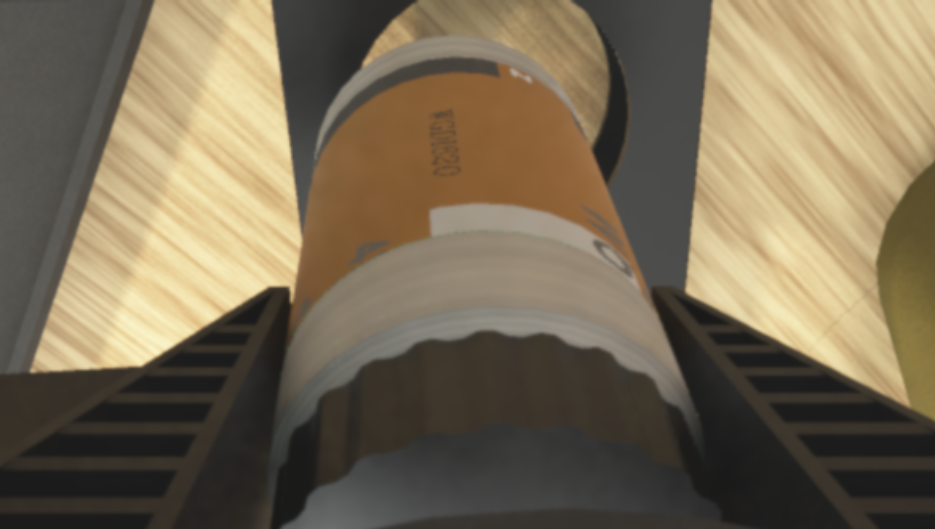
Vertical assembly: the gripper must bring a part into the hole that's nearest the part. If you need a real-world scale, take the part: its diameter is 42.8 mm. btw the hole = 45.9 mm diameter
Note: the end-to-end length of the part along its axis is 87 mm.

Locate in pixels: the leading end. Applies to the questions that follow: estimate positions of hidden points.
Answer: (449, 165)
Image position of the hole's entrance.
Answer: (490, 128)
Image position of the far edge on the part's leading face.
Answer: (465, 267)
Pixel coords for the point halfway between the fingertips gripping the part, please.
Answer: (469, 332)
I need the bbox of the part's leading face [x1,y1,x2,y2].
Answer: [329, 45, 570, 268]
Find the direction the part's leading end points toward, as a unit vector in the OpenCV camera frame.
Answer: [-0.03, -0.60, 0.80]
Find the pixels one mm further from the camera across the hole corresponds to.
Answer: 6.0
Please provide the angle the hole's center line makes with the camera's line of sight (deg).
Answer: 16.3
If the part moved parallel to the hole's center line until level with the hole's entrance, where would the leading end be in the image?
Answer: (449, 154)
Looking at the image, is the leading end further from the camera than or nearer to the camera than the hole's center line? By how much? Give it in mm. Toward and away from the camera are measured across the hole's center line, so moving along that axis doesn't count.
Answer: 3.2 mm further
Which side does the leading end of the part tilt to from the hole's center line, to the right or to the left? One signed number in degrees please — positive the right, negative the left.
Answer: -0.5
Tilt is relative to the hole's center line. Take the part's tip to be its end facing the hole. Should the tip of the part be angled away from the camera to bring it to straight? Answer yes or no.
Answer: yes
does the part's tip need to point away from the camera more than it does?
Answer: yes
